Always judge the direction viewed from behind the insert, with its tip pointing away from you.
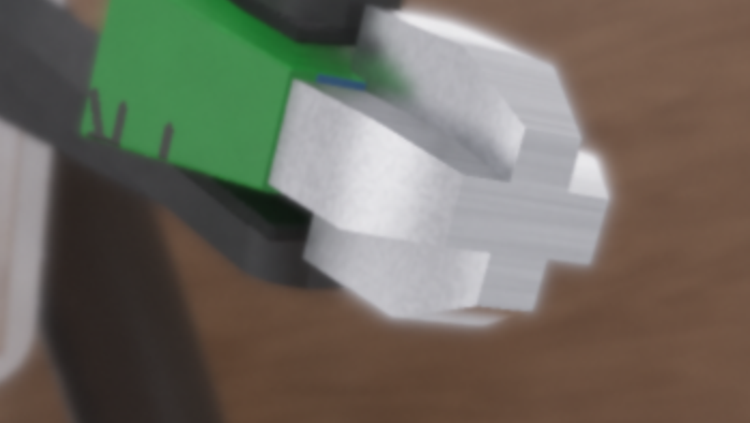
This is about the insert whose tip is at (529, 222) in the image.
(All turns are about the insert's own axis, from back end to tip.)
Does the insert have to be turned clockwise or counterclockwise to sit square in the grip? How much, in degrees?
Clockwise, 7 deg

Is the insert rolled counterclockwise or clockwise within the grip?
Counterclockwise
